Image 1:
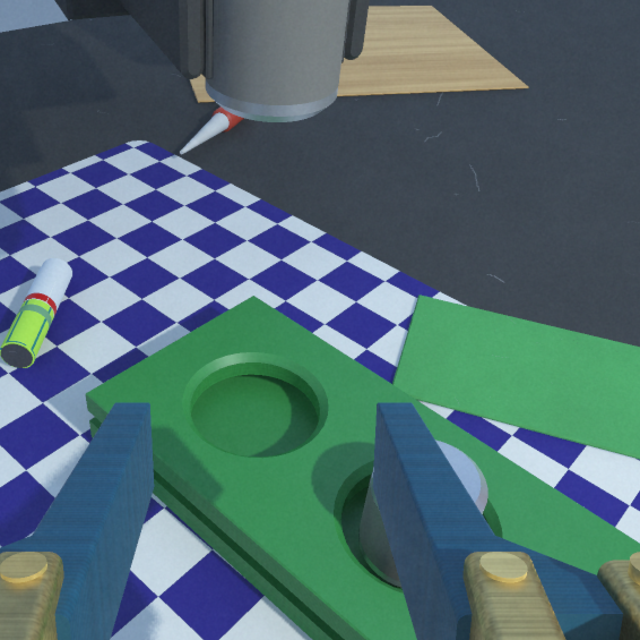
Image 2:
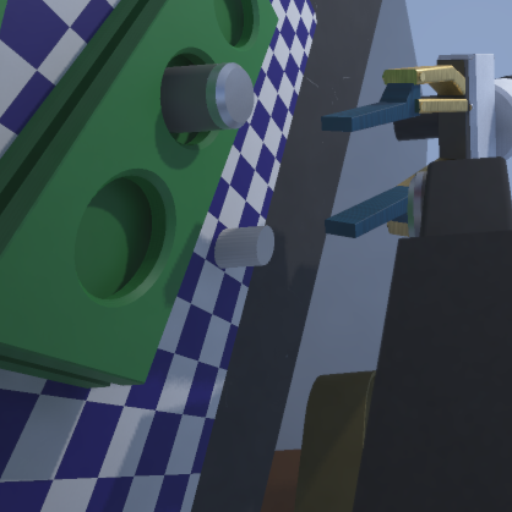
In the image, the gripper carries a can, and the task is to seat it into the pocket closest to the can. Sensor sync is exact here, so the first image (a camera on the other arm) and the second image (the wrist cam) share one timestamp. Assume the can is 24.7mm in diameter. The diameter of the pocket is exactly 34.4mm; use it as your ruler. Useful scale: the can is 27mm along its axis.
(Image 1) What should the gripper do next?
It's lined up and straight, so push it straight in.

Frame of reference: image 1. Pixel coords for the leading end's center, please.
(270, 98)

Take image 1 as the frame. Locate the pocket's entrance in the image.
(255, 401)

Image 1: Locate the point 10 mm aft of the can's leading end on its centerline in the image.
(273, 44)

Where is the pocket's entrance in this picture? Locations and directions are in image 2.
(132, 234)

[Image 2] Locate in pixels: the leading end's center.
(413, 214)

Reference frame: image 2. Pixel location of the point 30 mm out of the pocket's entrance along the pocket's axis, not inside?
(233, 227)

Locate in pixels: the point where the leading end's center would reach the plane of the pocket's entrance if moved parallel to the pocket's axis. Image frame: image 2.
(136, 235)

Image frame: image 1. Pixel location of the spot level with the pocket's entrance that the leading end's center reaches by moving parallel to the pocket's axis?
(252, 405)
